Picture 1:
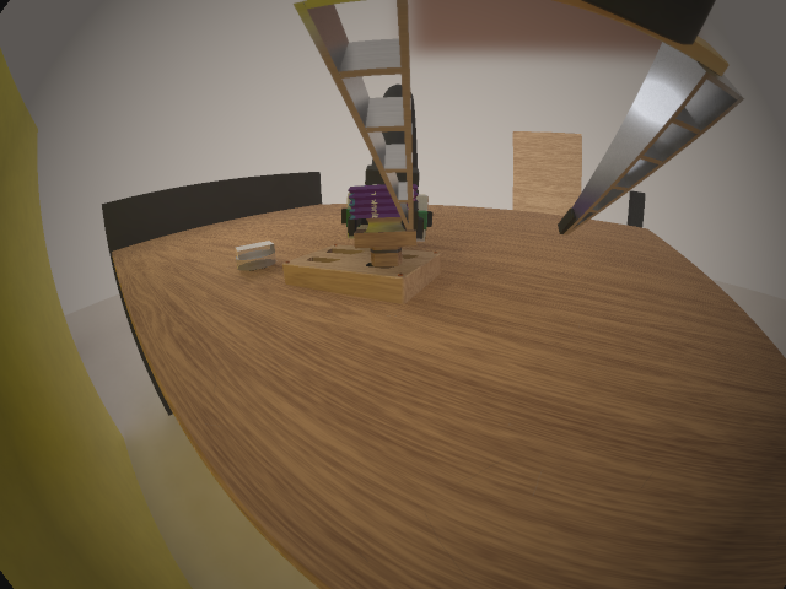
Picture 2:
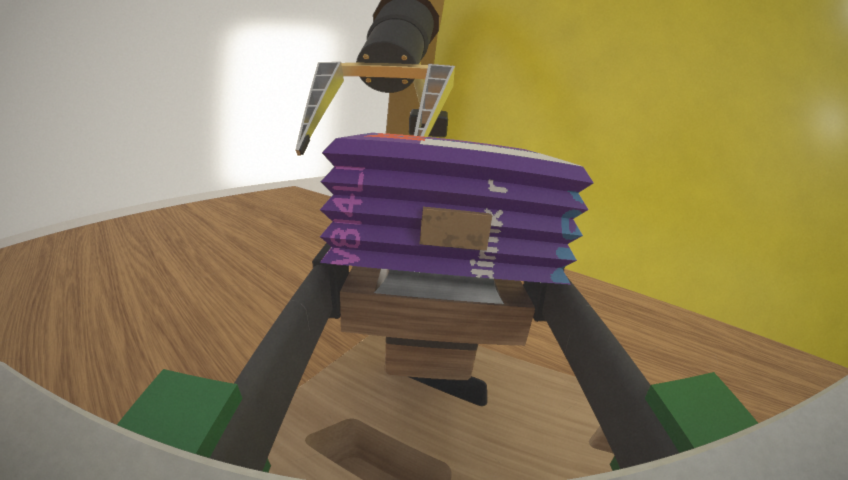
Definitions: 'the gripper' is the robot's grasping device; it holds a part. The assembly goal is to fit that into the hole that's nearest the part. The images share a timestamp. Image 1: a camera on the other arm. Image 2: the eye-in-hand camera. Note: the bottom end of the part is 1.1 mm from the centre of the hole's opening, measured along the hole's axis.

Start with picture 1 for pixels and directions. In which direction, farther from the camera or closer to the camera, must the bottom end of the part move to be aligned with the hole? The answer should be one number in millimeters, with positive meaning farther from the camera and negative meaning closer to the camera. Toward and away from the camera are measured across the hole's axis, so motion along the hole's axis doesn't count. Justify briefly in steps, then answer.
Picture 1: bottom at [386, 265], hole at [379, 265]
Picture 2: bottom at [427, 368], hole at [448, 380]
Let g be the gap along the axis, d the offset away from picture 1's camera, and s the offset to the right in picture 1
s ≈ 7.1 mm
In picture 1 it looks -0.1 mm out along the axis: 0.96 g + 0.27 d = -0.1
In picture 2 it looks 2.8 mm out along the axis: 0.76 g - 0.64 d - 0.13 s = 2.8
Solving: g = 1.1 mm, d = -4.5 mm
So: 4.5

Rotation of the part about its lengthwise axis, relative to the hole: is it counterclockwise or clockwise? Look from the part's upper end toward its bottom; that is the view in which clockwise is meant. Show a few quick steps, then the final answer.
Across its bottom, its midline runs from [372, 265] to [401, 264]
Matched to the hole, that would run from [374, 264] to [399, 266]
So it's rolled about 28° counterclockwise
So: Counterclockwise

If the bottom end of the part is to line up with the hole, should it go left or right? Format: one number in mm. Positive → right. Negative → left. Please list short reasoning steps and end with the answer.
Bottom at [386, 265], hole at [379, 265]
Gap along the axis ≈ 1.1 mm
Pushed straight in, it lands at [386, 266]
Its miss has a component of 7.4 px right
Scale that way ≈ 1.04 px/mm
Offset = 7.4 / 1.04 = 7.1 mm
So: -7.1
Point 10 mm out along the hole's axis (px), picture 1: [378, 255]
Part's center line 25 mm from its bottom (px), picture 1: [385, 239]
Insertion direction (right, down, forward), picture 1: [0.03, 0.93, 0.35]
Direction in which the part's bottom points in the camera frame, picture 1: [0.03, 0.93, 0.35]
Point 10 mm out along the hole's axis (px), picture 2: [452, 357]
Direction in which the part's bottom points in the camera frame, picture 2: [-0.10, 0.93, 0.34]
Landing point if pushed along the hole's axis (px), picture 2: [427, 371]

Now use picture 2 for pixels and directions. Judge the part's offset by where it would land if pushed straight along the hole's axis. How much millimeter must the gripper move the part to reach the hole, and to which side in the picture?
7.7 mm to the right

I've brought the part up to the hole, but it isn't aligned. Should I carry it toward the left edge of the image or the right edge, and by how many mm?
The right edge, 7.7 mm
